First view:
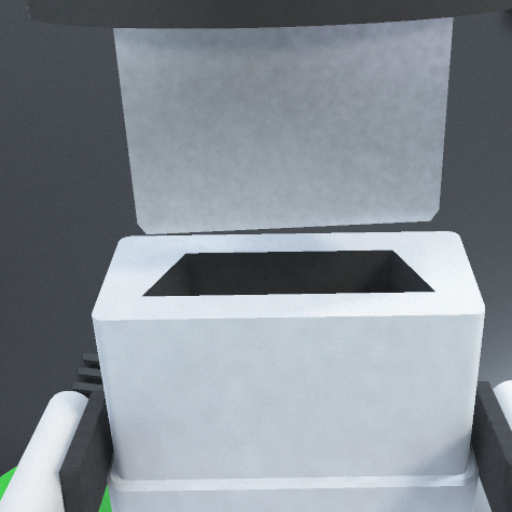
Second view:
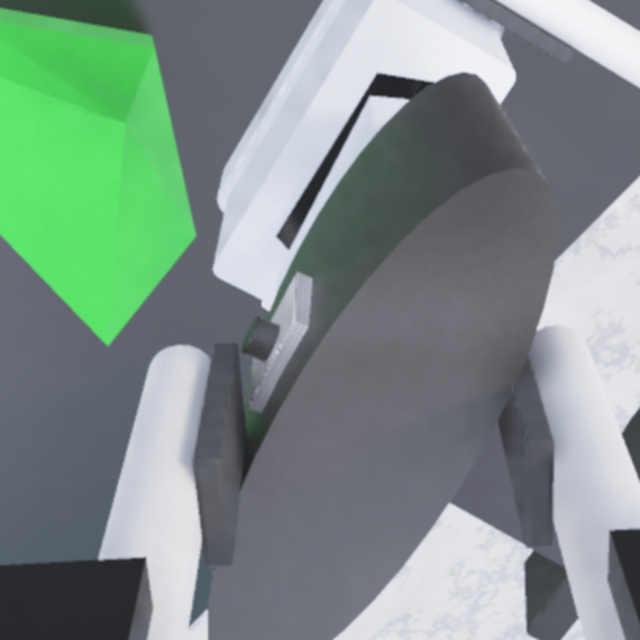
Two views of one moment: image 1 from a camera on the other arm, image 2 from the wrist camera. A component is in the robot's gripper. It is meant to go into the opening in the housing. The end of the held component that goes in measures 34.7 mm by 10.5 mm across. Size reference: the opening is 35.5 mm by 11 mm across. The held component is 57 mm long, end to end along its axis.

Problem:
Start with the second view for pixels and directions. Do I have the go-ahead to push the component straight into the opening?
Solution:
Not yet. Roll the component 4 deg clockwise, as seen from its rear end. Then guide it straight in.
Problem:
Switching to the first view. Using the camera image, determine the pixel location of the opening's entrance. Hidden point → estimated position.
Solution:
[289, 272]
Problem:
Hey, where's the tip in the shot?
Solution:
[287, 209]
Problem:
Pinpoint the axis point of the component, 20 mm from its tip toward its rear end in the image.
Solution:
[283, 41]
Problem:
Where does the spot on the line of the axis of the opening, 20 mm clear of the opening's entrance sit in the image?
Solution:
[285, 117]
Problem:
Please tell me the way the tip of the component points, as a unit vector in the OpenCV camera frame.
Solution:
[0.01, 0.85, 0.52]
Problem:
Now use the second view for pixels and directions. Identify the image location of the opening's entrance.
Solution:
[360, 175]
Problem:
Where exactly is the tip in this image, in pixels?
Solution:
[359, 199]
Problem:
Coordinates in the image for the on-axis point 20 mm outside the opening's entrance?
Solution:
[363, 236]
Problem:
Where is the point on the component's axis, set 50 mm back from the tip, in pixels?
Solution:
[368, 405]
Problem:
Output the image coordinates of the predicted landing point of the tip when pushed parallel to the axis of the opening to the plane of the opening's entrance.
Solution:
[358, 175]
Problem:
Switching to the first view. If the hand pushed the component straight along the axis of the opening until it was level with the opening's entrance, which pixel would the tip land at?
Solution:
[288, 271]
